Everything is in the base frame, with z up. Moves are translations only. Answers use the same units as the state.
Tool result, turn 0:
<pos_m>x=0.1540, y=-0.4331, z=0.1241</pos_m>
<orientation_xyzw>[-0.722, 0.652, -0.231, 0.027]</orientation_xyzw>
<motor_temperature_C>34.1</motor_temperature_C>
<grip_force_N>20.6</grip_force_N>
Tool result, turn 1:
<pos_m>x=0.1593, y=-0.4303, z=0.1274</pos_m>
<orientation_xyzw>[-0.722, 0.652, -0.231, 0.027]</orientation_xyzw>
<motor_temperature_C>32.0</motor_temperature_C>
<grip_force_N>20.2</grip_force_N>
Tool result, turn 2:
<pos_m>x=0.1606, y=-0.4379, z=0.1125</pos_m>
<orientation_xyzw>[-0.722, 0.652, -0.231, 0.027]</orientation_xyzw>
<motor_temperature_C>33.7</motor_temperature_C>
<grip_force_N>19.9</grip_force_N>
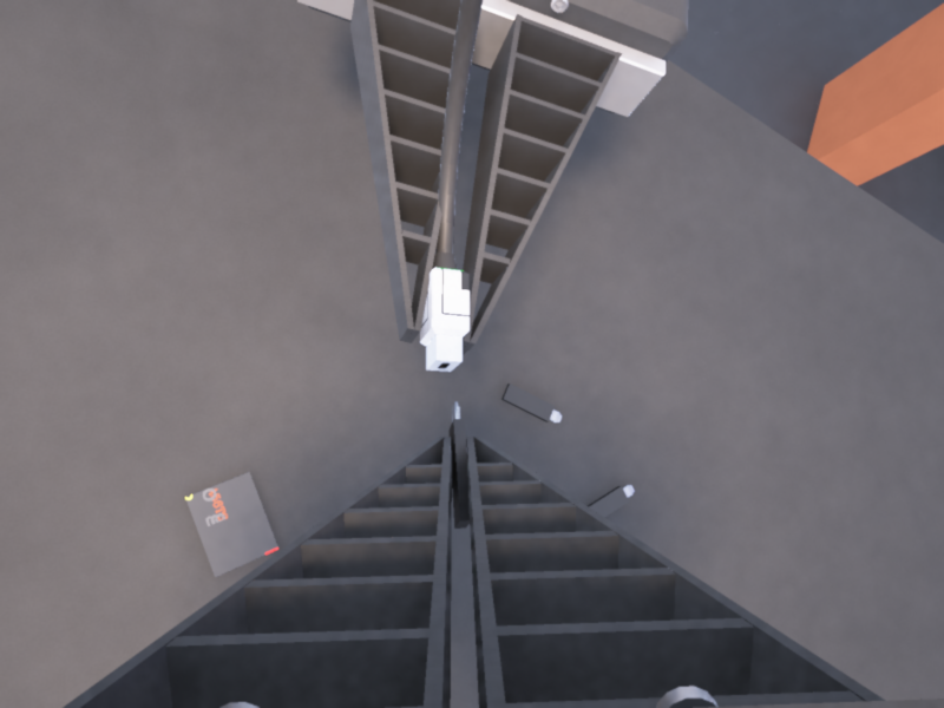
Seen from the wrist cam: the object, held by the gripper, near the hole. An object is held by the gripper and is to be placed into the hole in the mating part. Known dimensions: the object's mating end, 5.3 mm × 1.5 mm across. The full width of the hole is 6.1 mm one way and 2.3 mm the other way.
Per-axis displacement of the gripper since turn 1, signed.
x=0.0013, y=-0.0076, z=-0.0149
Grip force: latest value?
19.9 N
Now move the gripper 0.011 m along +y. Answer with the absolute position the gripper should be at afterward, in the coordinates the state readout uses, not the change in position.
x=0.1606, y=-0.4269, z=0.1125
